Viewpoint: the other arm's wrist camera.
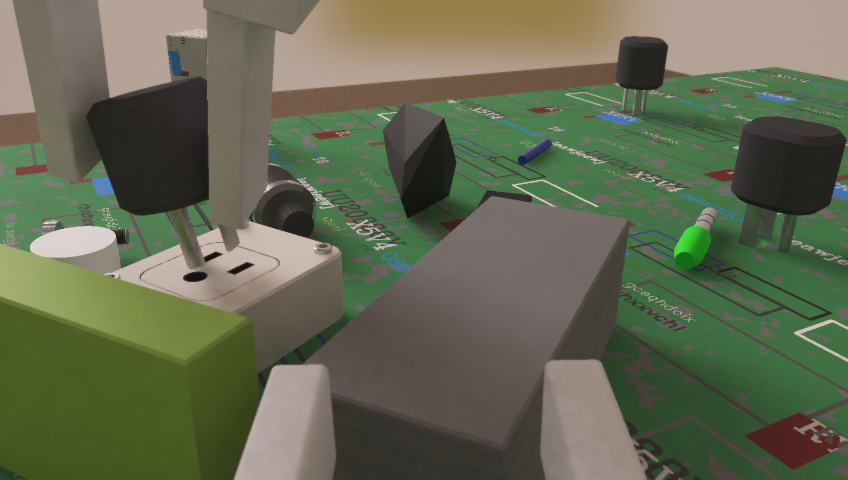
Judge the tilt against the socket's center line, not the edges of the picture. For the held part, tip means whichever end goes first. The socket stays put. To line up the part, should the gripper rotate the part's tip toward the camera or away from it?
Rotate the tip 8.5° away from the camera.
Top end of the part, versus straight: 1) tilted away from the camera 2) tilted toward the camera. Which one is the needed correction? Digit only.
2
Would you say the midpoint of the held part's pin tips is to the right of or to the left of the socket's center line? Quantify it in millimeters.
left, 1.1 mm
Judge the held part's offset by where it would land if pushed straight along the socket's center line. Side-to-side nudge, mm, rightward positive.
1.1 mm
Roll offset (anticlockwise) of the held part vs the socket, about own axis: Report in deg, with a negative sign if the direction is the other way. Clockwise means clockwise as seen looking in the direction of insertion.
+24.1
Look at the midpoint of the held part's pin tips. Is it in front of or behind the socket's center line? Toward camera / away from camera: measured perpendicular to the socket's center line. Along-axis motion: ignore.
in front
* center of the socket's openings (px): (211, 269)
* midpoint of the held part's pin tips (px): (206, 258)
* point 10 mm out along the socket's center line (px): (208, 236)
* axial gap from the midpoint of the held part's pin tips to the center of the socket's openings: 4.0 mm
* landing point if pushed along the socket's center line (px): (207, 271)
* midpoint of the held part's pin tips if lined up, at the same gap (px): (210, 256)
